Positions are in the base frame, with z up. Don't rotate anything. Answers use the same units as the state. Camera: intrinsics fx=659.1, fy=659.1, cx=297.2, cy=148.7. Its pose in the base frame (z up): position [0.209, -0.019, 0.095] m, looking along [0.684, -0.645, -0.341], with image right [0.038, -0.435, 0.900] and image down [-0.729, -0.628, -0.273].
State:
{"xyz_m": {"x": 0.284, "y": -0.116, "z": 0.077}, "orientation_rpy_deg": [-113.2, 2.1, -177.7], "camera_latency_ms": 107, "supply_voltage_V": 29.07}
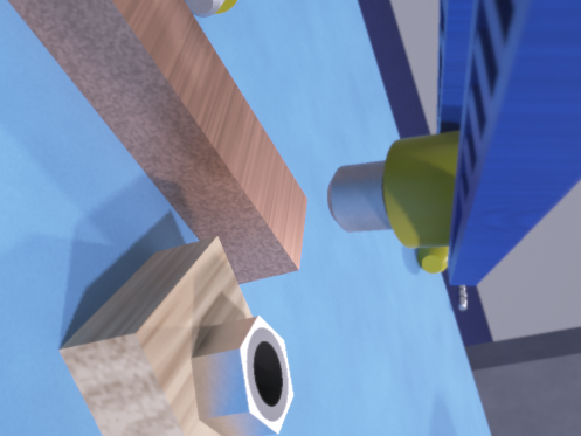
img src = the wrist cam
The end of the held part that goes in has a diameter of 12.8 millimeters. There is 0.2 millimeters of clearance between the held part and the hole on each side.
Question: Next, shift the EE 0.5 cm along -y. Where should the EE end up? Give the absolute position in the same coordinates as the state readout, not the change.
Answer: {"x": 0.284, "y": -0.121, "z": 0.077}
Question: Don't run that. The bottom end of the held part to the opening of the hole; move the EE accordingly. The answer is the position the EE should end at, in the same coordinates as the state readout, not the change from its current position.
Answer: {"x": 0.264, "y": -0.141, "z": 0.050}
